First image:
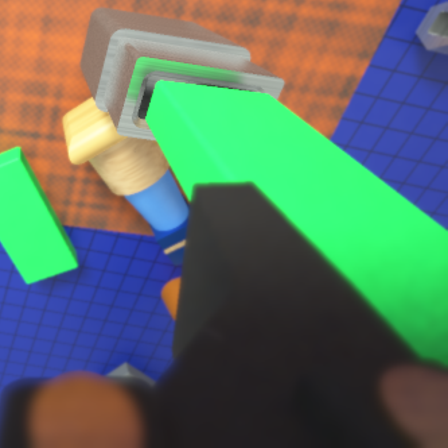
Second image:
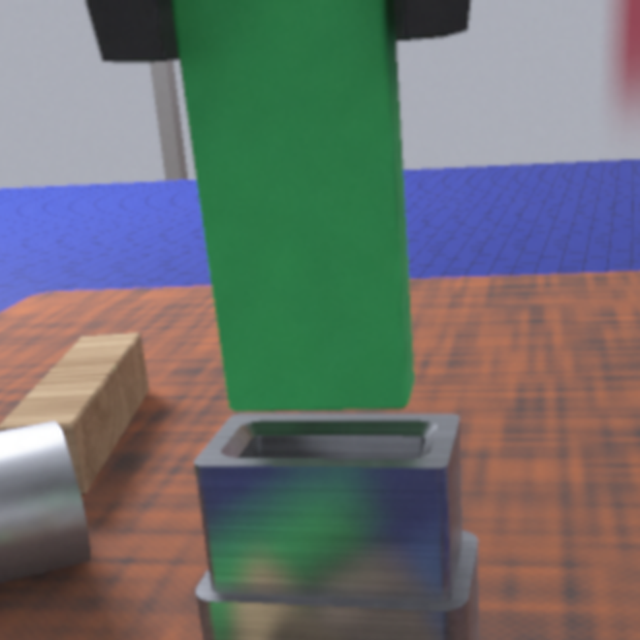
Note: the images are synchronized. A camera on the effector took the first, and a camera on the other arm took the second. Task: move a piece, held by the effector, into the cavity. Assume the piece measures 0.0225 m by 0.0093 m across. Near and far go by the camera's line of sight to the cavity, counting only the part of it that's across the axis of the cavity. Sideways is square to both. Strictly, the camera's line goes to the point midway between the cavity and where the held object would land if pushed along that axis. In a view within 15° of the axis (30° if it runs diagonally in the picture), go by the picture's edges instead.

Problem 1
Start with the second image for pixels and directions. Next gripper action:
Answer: Swing the piece's tail end 3° away from the camera, pivoting on its tip. Shift the piece 2 mm toward the camera. Then push it straight in.
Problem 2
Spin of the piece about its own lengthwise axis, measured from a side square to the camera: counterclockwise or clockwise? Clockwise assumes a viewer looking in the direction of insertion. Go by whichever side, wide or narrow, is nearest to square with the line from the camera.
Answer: clockwise
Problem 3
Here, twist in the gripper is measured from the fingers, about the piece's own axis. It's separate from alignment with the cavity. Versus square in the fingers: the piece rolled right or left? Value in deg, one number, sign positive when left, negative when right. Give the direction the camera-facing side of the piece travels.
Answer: 10
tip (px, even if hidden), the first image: [205, 107]
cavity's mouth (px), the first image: [197, 107]
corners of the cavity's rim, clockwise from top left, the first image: [151, 77], [260, 94], [241, 136], [137, 121]
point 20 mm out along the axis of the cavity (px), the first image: [244, 154]
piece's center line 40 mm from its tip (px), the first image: [344, 263]
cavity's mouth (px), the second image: [330, 438]
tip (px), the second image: [322, 398]
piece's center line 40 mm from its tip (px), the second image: [289, 54]
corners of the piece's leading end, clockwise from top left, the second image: [248, 387], [411, 384], [404, 409], [232, 412]
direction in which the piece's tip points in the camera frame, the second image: [0.09, 0.89, 0.45]
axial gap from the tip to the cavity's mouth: 5 mm
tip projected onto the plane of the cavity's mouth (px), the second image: [325, 433]
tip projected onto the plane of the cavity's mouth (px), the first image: [196, 98]
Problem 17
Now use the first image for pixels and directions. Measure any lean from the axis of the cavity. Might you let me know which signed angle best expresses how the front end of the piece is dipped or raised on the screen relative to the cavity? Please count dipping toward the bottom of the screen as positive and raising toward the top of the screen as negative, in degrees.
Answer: -3°
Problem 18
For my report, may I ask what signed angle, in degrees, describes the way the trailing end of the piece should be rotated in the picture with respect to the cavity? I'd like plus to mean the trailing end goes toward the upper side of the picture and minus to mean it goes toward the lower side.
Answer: +3°
